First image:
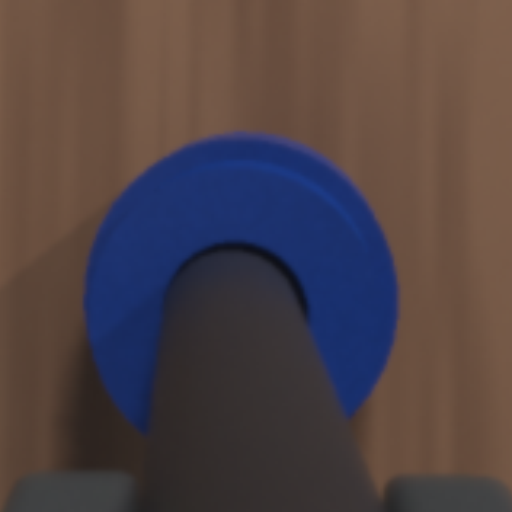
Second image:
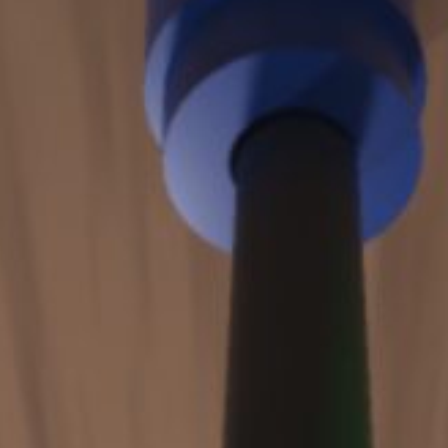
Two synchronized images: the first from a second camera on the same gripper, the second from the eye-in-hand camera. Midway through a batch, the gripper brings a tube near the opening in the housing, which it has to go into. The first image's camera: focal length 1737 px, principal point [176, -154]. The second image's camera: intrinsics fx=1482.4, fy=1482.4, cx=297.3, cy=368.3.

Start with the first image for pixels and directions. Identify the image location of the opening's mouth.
[235, 317]
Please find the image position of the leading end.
[230, 321]
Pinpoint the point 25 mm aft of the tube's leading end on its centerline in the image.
[238, 375]
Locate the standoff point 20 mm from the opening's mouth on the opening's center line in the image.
[225, 354]
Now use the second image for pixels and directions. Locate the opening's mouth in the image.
[293, 162]
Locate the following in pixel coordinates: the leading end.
[297, 171]
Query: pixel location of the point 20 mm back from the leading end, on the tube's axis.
[297, 302]
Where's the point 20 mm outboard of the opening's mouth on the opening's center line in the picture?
[307, 293]
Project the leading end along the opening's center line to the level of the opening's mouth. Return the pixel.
[296, 161]
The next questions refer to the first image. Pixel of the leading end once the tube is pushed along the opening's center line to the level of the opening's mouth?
[231, 318]
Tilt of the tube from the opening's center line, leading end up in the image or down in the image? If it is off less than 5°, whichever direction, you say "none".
none
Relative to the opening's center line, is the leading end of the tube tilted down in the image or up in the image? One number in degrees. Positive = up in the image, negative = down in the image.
0.6
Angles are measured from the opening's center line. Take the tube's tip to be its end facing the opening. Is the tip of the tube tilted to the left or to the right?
The tip is tilted to the left.
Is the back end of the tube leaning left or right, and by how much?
Right, 3.5°
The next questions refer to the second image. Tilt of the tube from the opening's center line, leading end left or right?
Right
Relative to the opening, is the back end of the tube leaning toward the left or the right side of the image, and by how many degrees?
Toward the left side, 3.5 degrees
